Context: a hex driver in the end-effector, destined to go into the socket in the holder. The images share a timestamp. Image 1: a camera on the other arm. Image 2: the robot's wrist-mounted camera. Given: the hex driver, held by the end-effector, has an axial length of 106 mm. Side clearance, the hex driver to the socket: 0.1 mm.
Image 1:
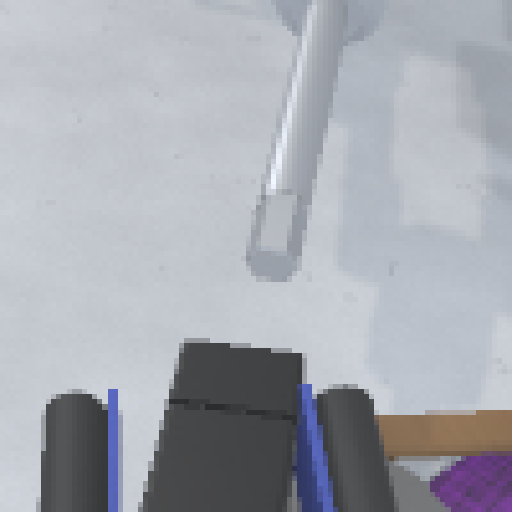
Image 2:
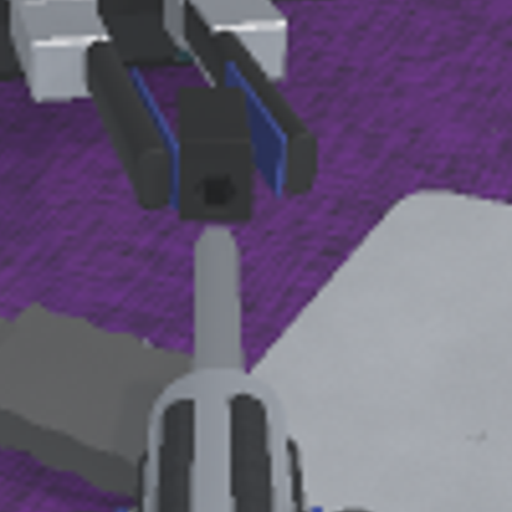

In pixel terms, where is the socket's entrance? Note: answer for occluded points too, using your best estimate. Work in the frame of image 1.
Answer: [241, 387]
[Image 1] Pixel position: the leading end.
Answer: [270, 266]
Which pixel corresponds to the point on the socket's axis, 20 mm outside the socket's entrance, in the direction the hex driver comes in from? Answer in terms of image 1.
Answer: [263, 272]
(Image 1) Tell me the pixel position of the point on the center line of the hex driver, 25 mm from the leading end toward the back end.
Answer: [299, 135]
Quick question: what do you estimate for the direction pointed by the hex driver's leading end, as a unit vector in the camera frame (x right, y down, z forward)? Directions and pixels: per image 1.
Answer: [-0.22, 0.67, -0.71]
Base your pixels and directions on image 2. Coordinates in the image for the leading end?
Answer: [216, 243]
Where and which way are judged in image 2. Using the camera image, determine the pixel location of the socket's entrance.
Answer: [216, 193]
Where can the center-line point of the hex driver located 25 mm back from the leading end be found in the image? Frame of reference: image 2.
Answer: [217, 310]
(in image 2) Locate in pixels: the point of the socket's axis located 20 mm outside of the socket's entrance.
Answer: [220, 249]
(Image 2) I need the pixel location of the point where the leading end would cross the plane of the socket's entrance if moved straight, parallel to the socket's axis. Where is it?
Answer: [211, 187]
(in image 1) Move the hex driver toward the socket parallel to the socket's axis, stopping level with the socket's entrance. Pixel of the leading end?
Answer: [249, 380]
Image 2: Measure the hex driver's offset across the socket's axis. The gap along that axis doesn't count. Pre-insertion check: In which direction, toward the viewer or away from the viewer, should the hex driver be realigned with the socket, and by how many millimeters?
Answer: Away from the viewer, 1.3 mm
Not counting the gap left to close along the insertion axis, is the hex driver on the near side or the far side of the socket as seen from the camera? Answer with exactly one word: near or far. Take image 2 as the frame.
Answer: near
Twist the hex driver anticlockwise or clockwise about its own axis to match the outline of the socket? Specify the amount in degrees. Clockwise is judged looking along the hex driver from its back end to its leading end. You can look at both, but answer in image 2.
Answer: Can't tell exactly from this view: probably between 17 degrees clockwise and 10 degrees anticlockwise. I'd look again from closer, or from another side.
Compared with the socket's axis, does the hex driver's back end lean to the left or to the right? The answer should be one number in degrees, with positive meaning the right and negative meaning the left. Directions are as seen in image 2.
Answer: -1
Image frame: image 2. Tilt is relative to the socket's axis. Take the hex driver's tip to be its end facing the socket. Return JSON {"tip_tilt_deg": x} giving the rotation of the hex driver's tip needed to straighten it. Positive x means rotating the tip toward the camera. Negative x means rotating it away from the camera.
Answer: {"tip_tilt_deg": 7}
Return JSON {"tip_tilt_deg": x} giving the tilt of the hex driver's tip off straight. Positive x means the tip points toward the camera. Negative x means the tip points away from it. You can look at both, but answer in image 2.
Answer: {"tip_tilt_deg": -7}
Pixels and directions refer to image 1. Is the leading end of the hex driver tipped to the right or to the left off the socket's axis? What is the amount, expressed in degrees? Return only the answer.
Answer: left, 1 degree
